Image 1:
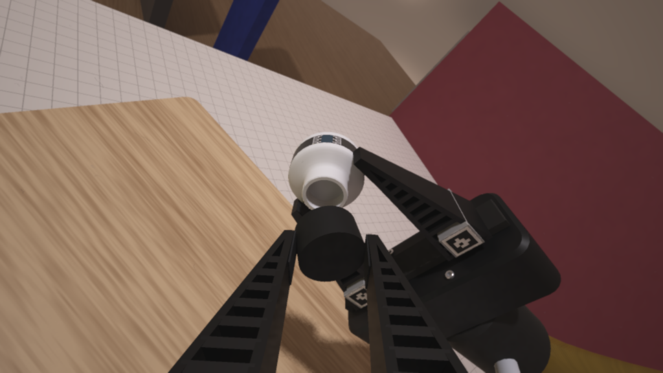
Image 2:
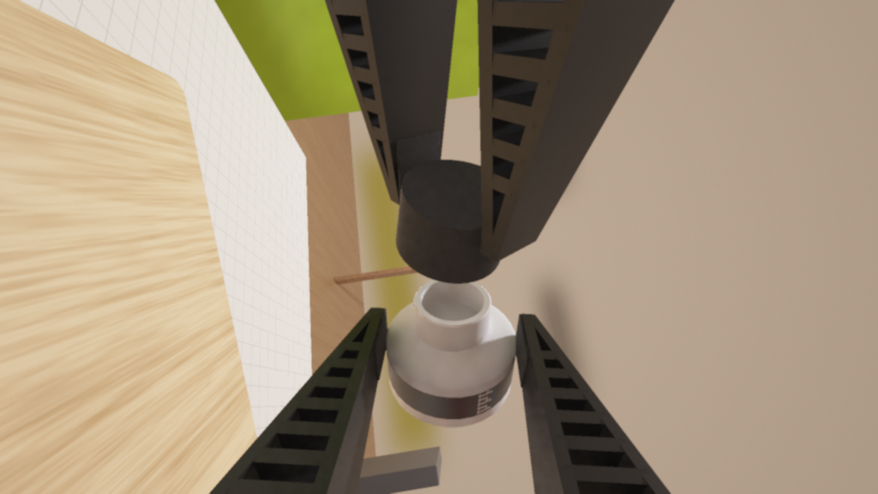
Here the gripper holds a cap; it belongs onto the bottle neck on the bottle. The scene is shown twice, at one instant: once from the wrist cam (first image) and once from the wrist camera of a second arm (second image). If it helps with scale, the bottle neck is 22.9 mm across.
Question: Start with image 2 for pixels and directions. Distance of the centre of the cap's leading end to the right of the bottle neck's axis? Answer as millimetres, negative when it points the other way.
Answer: -1.5
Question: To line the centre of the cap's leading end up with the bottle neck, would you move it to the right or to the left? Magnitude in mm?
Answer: 1.5 mm right
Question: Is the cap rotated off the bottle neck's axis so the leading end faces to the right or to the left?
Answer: Left
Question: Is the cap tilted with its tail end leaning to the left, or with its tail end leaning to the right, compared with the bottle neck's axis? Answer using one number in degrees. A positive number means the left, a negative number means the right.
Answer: -9
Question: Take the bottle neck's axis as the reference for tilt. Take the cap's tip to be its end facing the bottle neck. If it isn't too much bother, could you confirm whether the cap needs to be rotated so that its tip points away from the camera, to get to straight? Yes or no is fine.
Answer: No
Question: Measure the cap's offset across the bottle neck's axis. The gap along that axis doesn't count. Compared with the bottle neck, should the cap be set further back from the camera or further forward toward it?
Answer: Further back
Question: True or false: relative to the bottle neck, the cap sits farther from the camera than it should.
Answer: False
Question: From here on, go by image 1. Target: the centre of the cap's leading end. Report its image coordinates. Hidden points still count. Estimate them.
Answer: (325, 230)
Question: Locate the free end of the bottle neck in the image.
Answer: (324, 196)
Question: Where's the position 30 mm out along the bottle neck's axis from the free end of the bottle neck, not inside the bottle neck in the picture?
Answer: (320, 238)
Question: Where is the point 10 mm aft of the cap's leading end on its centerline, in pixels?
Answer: (329, 246)
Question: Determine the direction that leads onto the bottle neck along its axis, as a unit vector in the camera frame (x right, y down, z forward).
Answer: [0.03, -0.55, 0.84]
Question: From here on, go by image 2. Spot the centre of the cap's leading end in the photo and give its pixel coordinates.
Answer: (448, 244)
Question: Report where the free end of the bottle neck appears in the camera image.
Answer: (452, 298)
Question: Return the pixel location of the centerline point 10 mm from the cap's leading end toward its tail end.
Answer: (455, 214)
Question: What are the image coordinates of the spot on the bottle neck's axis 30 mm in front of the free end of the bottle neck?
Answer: (455, 207)
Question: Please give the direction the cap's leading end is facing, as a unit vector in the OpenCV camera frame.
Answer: [-0.15, 0.72, 0.67]
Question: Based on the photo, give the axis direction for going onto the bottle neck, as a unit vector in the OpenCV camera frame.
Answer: [-0.01, 0.84, 0.54]
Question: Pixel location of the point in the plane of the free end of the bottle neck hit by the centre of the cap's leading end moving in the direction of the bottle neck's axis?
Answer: (447, 306)
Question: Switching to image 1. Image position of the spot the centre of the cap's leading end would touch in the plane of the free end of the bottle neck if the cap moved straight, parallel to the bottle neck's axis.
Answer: (327, 201)
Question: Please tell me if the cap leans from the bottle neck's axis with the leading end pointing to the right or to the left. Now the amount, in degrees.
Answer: 13 degrees left
